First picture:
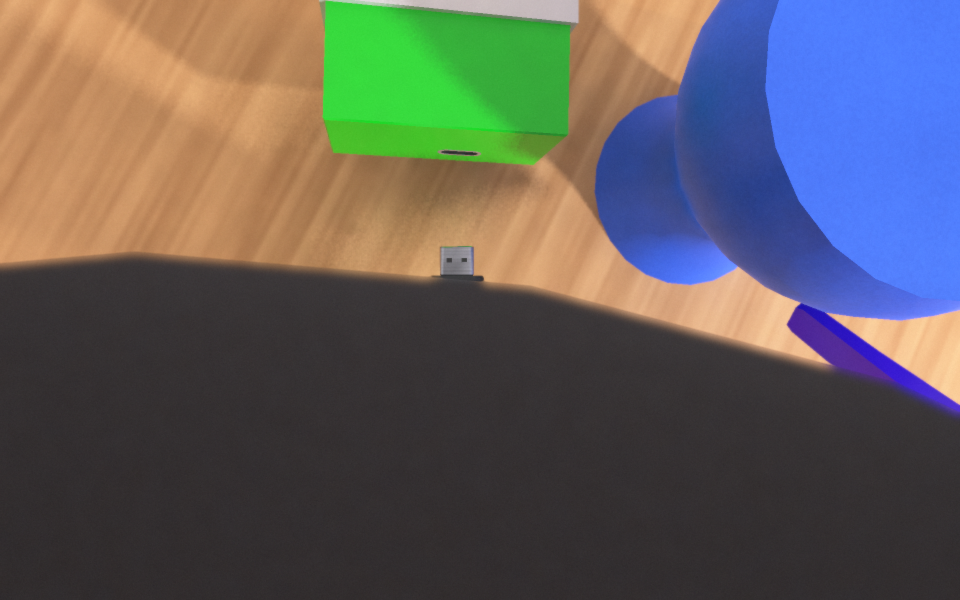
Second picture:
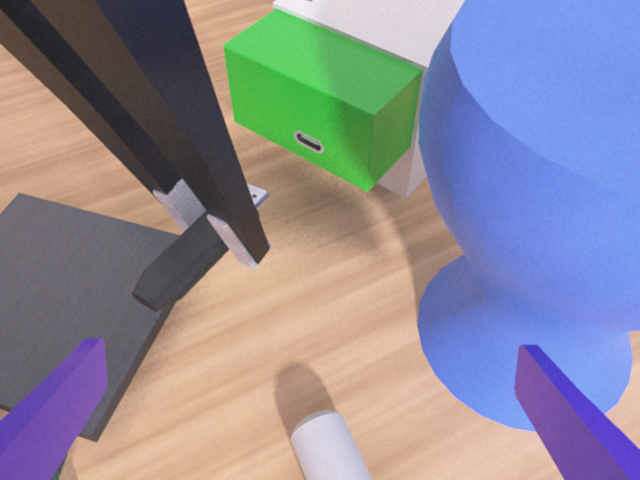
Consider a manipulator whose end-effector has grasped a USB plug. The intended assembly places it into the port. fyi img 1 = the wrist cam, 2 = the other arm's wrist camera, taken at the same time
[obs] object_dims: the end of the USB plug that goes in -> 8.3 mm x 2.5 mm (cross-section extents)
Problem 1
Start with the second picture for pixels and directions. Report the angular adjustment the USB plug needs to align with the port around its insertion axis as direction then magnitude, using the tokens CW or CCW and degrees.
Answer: CW 9.6

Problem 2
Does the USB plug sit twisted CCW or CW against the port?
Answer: It sits twisted 9.6° CCW.

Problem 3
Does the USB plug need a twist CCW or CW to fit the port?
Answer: It needs a 9.6° twist CW.

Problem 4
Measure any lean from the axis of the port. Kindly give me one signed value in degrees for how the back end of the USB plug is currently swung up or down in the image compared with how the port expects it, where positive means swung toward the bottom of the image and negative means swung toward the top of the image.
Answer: +2.5°

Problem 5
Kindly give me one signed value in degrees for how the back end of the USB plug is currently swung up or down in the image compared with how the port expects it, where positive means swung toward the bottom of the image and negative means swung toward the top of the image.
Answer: +2.5°

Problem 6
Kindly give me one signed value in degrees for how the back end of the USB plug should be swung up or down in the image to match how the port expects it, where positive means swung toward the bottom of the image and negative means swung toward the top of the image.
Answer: -2.5°

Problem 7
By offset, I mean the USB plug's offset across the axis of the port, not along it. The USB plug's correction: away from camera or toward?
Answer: Toward the camera.

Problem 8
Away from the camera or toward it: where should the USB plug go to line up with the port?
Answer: Toward it

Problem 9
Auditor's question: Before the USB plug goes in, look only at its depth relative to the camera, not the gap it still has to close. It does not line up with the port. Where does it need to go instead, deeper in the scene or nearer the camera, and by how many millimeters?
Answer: Nearer the camera, 0.8 mm
